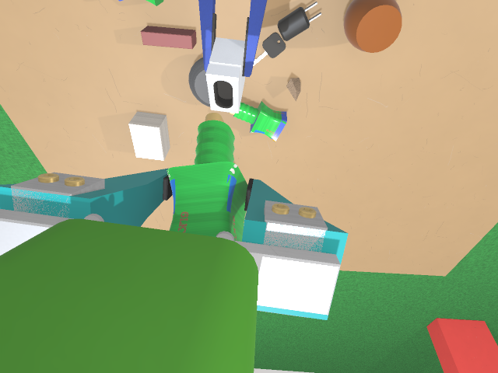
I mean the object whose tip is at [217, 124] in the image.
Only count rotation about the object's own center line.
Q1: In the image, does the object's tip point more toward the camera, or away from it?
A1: Away
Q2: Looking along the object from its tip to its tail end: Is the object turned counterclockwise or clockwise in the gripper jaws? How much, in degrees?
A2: 15° clockwise
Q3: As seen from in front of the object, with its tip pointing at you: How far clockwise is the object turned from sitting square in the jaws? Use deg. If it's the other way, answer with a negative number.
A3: 15
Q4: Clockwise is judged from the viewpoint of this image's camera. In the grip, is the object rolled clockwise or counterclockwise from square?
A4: Counterclockwise
